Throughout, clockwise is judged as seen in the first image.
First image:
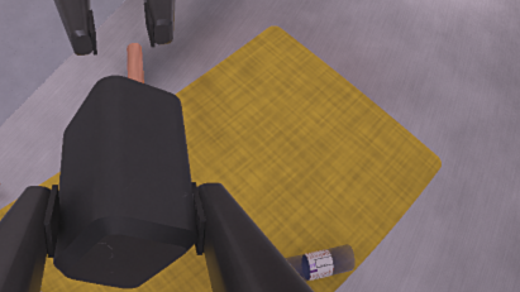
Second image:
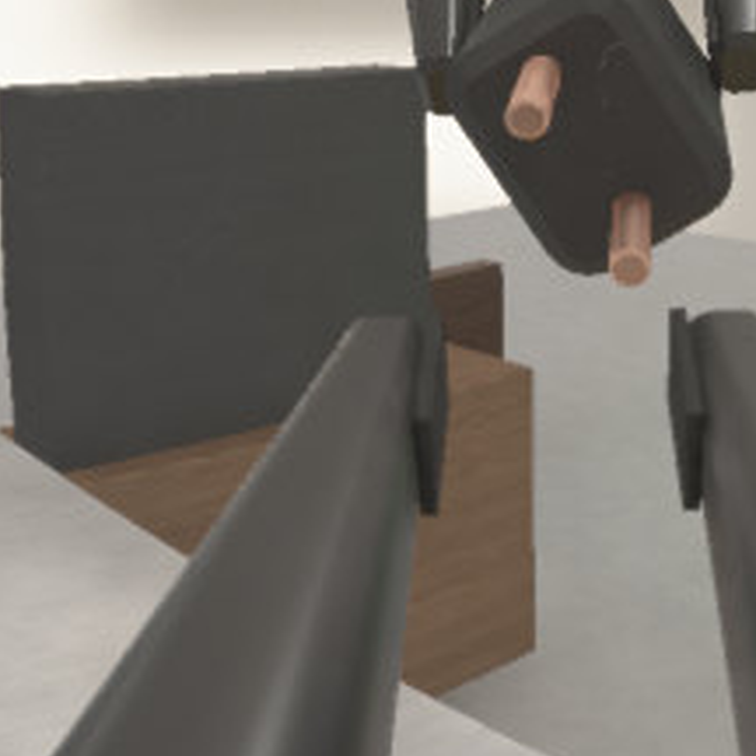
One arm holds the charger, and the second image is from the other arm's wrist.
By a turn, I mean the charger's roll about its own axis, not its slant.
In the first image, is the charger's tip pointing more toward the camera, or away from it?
Away
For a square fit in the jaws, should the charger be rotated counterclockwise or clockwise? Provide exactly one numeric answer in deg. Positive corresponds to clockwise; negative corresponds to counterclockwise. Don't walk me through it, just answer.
-27
